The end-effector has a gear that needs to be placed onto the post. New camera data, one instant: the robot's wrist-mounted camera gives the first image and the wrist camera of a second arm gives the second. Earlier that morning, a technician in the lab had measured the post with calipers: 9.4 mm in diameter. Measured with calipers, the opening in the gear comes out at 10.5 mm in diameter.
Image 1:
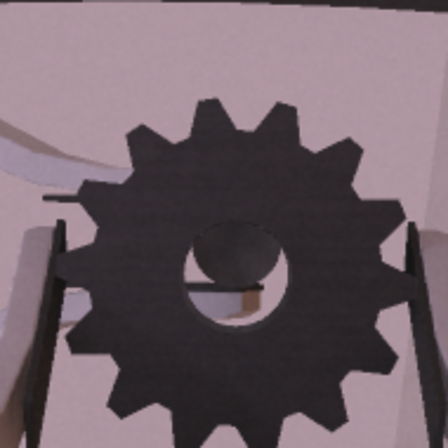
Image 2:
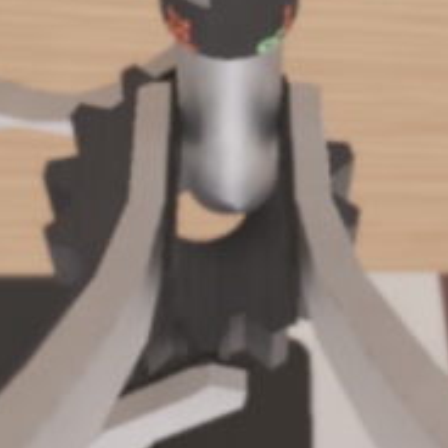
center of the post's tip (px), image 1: [236, 242]
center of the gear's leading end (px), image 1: [236, 273]
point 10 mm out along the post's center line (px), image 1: [236, 243]
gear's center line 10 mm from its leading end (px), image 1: [236, 276]
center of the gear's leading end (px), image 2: [200, 192]
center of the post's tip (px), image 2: [230, 172]
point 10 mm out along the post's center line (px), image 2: [230, 208]
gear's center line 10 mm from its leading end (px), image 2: [202, 227]
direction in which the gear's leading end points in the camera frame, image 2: [0.01, -0.54, -0.84]
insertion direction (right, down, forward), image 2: [0.01, -0.54, -0.84]
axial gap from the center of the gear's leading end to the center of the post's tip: 5.3 mm
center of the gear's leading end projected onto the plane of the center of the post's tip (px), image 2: [199, 172]
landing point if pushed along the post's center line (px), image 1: [236, 272]
